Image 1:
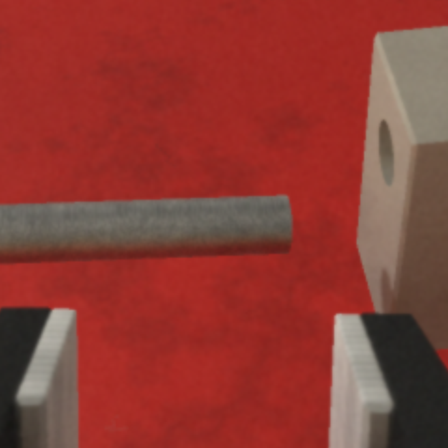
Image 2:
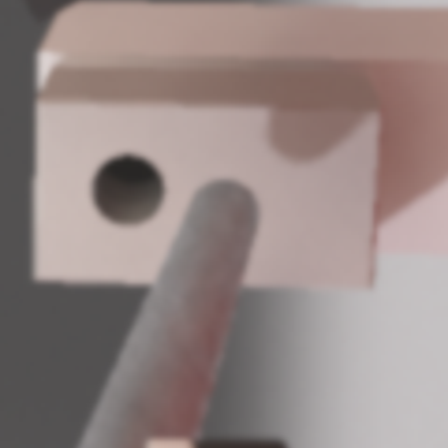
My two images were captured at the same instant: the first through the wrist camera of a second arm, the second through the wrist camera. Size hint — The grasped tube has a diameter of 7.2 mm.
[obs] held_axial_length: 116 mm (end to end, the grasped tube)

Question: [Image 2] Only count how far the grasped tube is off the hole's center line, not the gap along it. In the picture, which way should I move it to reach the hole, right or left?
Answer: left

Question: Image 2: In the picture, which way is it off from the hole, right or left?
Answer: right

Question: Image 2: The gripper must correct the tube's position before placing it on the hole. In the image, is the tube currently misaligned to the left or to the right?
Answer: To the right

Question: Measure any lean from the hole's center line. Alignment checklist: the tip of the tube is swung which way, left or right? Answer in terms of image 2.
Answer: right

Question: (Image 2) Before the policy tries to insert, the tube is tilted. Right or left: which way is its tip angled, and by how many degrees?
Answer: Right, 5 degrees

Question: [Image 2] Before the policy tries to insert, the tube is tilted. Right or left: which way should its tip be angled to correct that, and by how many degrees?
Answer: Left, 5 degrees
